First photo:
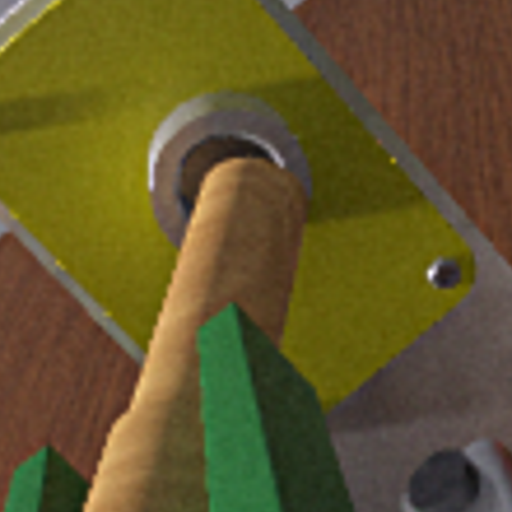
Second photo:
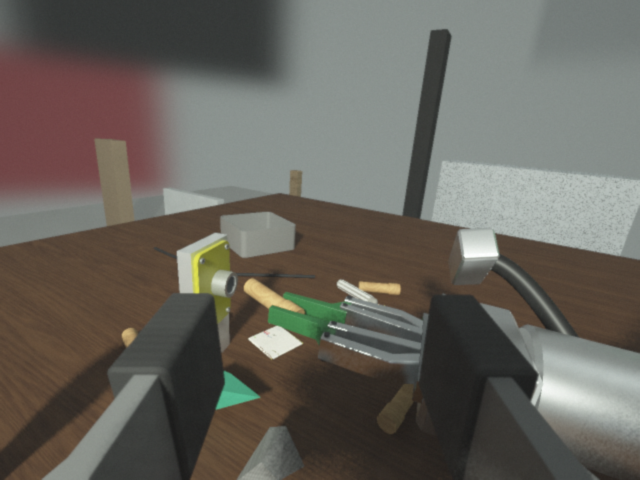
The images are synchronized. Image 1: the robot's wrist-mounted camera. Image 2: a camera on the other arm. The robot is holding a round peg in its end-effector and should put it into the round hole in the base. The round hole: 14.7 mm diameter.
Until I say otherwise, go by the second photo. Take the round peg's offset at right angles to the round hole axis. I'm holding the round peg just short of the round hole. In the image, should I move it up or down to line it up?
down
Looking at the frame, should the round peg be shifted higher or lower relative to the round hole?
Lower
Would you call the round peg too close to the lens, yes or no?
No
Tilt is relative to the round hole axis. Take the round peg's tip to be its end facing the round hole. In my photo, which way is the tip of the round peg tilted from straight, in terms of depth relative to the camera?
Away from the camera
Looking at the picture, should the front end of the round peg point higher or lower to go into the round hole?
lower
